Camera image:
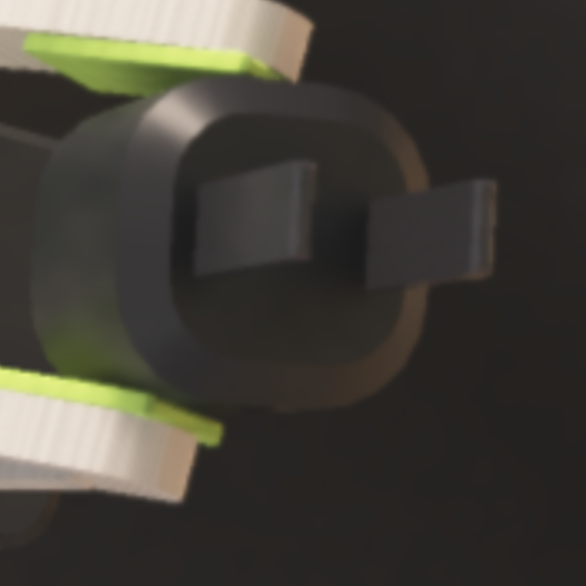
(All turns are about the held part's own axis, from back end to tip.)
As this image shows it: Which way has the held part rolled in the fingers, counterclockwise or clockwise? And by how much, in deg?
Counterclockwise, 13°
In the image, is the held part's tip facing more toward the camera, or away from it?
Toward
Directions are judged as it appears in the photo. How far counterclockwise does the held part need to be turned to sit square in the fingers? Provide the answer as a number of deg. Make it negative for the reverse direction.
-13
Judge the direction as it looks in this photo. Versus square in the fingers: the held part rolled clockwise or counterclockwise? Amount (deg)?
Counterclockwise, 13°
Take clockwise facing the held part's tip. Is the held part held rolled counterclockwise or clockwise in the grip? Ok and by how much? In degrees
Counterclockwise, 13°
